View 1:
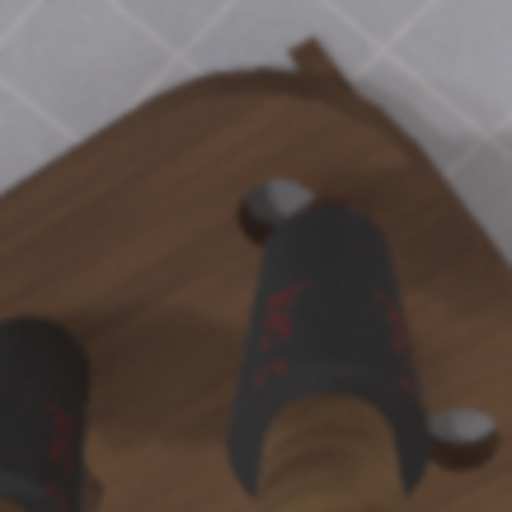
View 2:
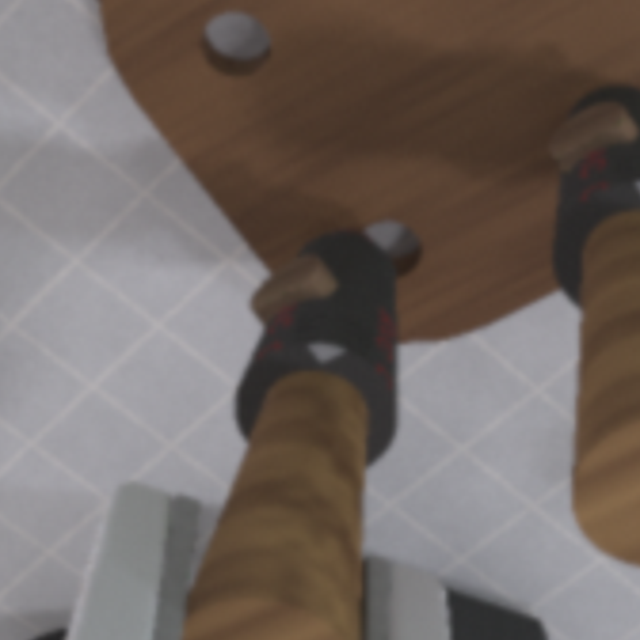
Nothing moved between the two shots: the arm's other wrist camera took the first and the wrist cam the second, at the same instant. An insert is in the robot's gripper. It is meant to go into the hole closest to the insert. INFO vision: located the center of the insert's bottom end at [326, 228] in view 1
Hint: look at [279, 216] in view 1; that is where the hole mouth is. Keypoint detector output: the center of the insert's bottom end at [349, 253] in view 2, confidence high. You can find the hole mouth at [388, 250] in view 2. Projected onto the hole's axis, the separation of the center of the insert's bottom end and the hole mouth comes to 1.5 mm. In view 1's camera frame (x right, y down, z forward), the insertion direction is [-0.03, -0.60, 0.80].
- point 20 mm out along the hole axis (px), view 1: [265, 337]
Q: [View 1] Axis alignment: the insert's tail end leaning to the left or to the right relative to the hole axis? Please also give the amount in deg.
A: right, 3°
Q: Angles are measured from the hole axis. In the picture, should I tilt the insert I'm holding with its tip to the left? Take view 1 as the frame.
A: No
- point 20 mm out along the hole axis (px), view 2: [381, 345]
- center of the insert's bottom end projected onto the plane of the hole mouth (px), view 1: [327, 220]
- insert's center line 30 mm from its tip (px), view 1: [329, 424]
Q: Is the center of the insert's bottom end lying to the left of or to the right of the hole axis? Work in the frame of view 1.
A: right
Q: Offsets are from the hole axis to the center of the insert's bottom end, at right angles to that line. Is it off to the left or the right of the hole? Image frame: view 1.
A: right
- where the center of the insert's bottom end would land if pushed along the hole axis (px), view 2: [350, 246]
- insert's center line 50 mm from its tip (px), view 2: [293, 517]
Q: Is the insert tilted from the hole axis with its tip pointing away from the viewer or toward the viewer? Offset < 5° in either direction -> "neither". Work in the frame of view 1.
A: neither
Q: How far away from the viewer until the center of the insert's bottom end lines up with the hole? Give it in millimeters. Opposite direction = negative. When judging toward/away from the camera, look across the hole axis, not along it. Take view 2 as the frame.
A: 0.1
